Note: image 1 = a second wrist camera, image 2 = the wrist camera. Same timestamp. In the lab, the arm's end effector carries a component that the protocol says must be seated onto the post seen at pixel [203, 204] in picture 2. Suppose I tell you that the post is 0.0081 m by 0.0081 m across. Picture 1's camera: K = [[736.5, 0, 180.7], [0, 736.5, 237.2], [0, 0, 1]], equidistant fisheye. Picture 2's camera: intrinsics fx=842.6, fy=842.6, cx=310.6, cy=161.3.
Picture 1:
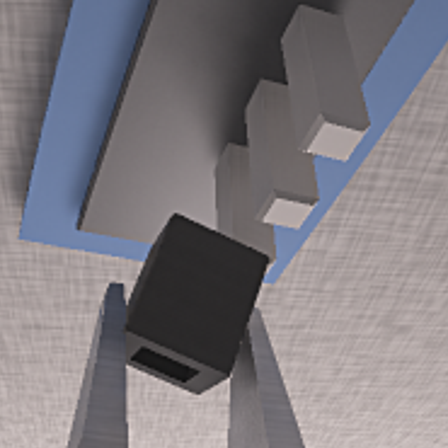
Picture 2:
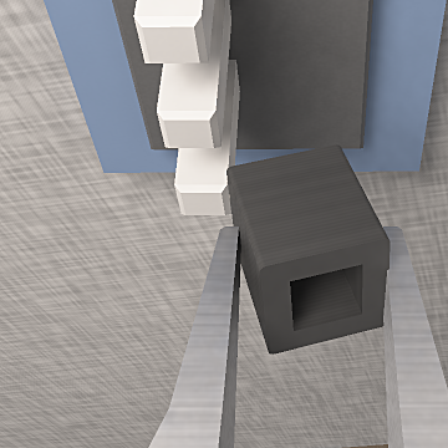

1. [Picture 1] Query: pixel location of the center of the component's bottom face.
[207, 252]
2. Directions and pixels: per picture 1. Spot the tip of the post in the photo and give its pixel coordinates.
[334, 141]
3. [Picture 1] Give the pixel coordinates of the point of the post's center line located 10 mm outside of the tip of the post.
[344, 194]
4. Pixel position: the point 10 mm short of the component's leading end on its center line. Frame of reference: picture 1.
[184, 312]
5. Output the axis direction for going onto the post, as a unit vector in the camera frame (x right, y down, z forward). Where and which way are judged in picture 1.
[0.00, -0.80, 0.60]
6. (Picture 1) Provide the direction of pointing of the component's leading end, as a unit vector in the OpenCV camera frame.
[0.34, -0.83, 0.44]
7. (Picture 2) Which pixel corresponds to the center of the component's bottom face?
[286, 198]
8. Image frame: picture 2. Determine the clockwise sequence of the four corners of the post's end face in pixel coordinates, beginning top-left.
[180, 193], [221, 192], [225, 215], [185, 215]
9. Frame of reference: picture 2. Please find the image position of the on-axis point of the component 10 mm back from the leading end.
[307, 249]
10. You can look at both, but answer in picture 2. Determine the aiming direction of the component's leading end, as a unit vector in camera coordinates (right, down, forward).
[-0.28, -0.60, 0.75]
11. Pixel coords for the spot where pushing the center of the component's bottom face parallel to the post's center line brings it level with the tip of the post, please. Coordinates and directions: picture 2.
[288, 134]
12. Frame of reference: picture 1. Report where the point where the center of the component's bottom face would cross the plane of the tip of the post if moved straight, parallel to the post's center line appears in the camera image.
[206, 196]
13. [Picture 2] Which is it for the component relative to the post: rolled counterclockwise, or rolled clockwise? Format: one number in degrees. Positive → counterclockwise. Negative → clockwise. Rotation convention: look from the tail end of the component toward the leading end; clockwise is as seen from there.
-1
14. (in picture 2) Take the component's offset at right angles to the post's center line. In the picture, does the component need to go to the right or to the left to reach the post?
It needs to go to the left.
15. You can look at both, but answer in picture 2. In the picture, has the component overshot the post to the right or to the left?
It has overshot to the right.
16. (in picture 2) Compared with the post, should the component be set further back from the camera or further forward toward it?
Further back
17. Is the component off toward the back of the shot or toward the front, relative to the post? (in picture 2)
Toward the front
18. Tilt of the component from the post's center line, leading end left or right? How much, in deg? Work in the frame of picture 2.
15 deg left
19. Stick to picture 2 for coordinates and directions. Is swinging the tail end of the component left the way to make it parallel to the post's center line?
Yes
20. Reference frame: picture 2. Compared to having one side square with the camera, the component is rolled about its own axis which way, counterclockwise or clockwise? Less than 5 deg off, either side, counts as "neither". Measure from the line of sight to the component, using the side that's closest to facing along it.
Clockwise
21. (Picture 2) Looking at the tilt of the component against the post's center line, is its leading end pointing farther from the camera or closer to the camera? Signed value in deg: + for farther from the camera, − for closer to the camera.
16
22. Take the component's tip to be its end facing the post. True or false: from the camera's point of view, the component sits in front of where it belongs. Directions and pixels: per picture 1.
False
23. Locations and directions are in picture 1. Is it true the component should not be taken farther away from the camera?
Yes
